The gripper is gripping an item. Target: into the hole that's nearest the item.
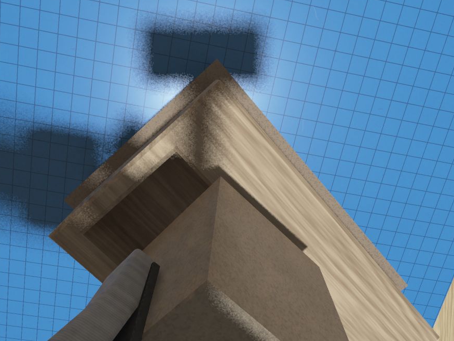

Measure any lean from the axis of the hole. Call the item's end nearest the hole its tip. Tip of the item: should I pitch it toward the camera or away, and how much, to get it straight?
Away, 4°

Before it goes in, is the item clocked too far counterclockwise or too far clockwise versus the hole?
counterclockwise

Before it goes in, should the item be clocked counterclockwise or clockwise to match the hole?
clockwise

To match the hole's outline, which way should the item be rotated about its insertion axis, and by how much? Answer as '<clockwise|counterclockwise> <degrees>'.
clockwise 5

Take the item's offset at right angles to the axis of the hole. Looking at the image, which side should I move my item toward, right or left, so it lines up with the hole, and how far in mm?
Left, 20.4 mm

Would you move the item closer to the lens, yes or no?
Yes

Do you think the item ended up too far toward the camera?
No

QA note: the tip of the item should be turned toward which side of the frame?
Left

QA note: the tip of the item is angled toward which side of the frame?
Right

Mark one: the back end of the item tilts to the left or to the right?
left
